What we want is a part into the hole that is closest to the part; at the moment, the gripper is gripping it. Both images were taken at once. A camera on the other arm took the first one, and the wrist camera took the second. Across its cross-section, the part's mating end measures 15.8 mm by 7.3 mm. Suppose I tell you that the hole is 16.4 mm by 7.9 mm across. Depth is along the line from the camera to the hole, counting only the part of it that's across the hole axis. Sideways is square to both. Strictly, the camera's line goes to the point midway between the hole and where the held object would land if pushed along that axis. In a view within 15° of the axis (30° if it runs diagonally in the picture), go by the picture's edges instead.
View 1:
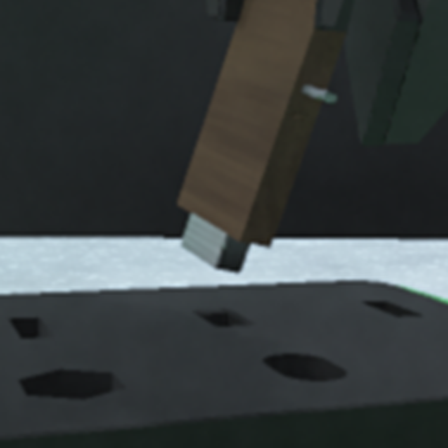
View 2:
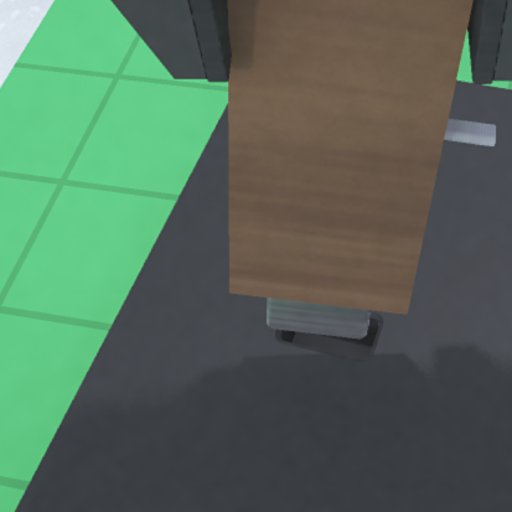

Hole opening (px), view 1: (222, 317)
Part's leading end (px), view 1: (210, 260)
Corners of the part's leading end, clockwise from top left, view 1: (180, 246), (205, 251), (240, 274), (214, 269)
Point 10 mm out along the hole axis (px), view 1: (224, 273)
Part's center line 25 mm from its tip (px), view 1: (247, 151)
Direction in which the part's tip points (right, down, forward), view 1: [-0.32, 0.93, 0.17]
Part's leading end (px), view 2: (318, 316)
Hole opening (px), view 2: (329, 327)
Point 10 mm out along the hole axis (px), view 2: (320, 301)
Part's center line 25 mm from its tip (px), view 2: (330, 204)
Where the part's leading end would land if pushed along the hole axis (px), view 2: (331, 350)
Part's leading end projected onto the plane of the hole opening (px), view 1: (208, 319)
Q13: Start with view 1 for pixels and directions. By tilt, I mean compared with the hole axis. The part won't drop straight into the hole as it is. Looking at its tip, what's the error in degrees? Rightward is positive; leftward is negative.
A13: -17.2°
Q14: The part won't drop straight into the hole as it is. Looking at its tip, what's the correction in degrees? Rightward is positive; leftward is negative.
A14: +17.2°
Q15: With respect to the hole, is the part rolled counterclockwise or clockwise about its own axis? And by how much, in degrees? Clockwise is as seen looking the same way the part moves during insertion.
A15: 13.0° counterclockwise
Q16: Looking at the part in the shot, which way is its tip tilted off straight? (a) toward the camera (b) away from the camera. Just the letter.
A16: b
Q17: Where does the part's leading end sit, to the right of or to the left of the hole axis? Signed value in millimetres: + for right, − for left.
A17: -3.2
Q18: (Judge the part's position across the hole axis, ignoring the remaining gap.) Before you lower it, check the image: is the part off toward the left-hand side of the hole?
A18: Yes
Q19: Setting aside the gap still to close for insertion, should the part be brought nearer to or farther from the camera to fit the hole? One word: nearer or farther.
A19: farther
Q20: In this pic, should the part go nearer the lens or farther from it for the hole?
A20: Farther
